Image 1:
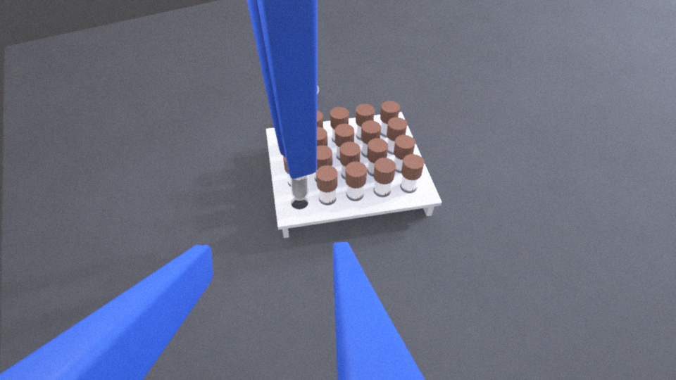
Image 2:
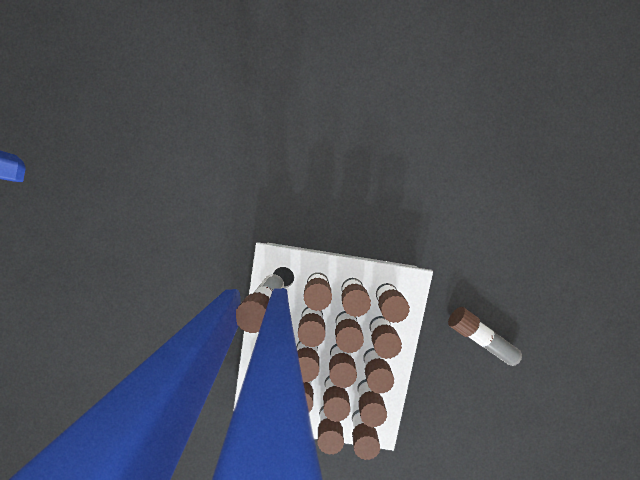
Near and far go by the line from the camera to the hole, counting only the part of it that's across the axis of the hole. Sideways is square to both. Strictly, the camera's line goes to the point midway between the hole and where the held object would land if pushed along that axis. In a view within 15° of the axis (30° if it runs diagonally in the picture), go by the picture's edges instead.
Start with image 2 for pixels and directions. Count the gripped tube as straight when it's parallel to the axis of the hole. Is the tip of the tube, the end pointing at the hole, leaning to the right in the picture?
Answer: Yes

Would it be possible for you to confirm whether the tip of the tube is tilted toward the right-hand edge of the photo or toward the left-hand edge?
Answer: It is tilted toward the right-hand edge.

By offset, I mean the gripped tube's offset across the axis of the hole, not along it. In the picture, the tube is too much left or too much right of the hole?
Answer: Too much left

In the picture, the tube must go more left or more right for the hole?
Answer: More right

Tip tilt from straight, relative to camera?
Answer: 3° toward the camera.
